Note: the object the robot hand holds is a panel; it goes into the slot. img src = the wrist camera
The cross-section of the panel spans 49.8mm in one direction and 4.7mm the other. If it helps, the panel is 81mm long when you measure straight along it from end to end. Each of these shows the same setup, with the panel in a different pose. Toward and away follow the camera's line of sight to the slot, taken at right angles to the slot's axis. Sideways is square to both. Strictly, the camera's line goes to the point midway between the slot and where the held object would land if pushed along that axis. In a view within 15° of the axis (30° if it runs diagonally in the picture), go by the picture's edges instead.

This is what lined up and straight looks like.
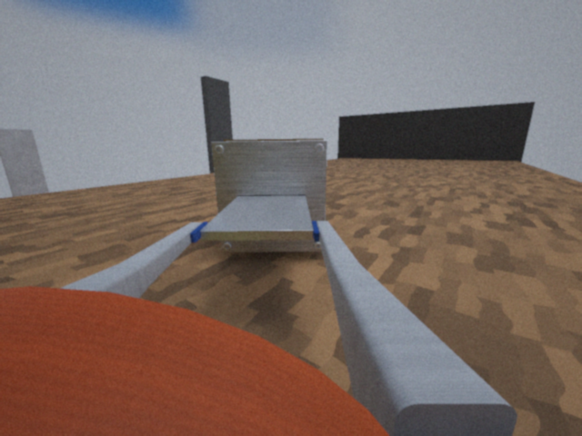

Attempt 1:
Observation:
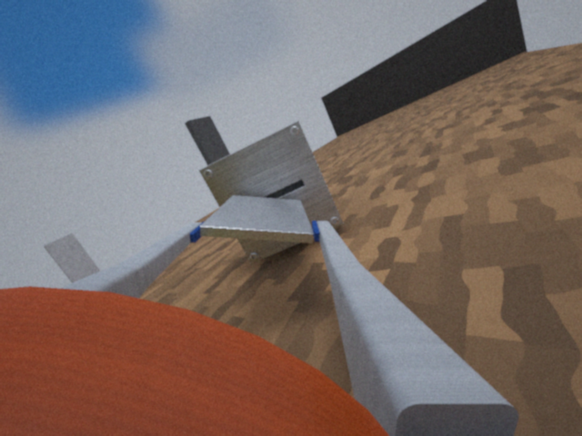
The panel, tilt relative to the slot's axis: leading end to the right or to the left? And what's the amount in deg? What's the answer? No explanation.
left, 2.9°
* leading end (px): (266, 200)
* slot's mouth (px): (273, 196)

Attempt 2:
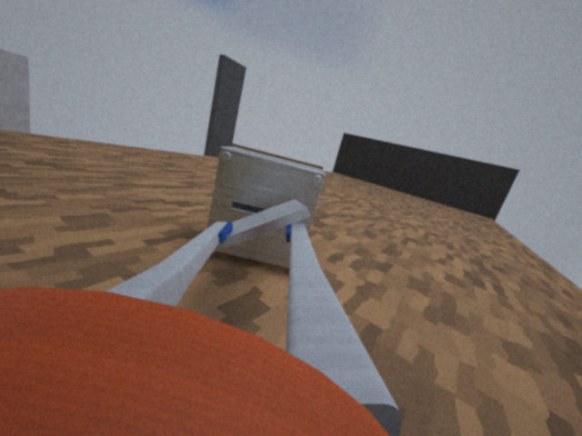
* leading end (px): (264, 213)
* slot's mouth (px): (262, 212)

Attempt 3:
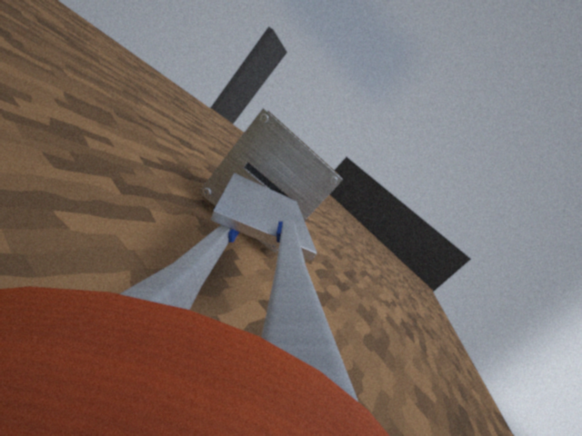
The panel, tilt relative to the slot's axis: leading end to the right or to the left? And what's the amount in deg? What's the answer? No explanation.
left, 6.2°
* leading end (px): (265, 190)
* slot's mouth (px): (270, 185)

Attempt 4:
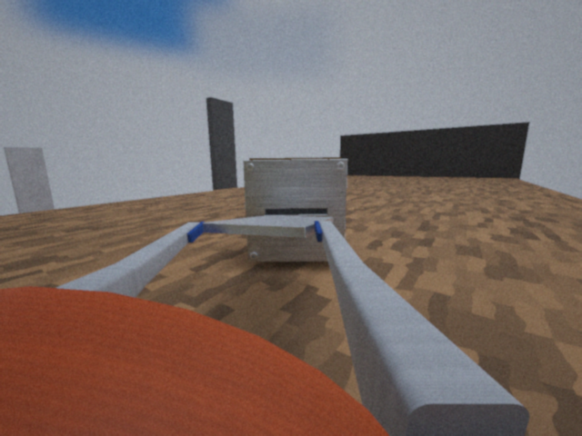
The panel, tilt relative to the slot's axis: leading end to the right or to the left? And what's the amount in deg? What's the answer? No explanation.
right, 16.7°
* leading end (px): (299, 219)
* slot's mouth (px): (296, 211)

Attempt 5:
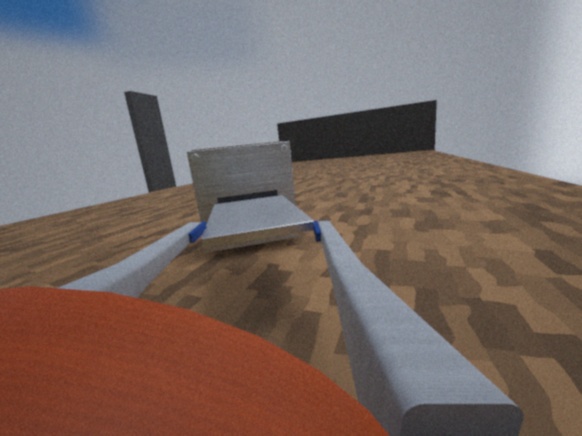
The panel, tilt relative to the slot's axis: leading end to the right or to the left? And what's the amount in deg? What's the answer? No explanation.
0.0°
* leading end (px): (249, 202)
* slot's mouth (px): (247, 197)

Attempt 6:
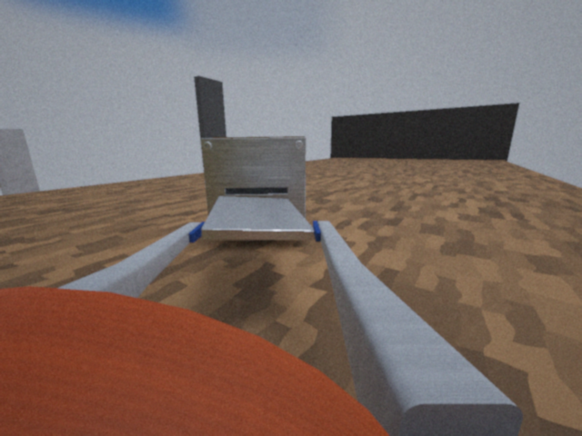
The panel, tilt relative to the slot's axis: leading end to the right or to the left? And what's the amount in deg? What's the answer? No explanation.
left, 9.3°
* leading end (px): (254, 200)
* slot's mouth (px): (256, 191)

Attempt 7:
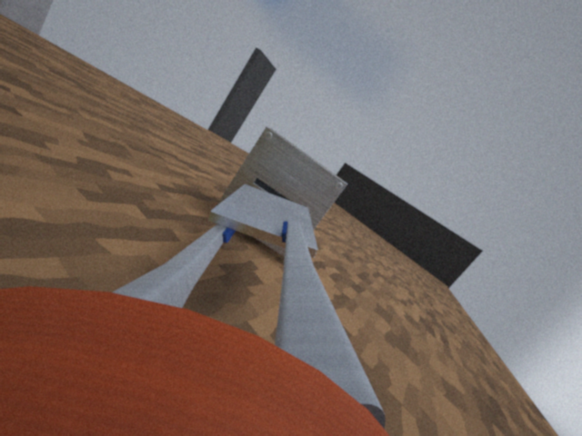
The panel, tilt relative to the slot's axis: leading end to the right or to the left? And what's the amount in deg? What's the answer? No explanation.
right, 0.5°
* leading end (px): (275, 199)
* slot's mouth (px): (280, 197)
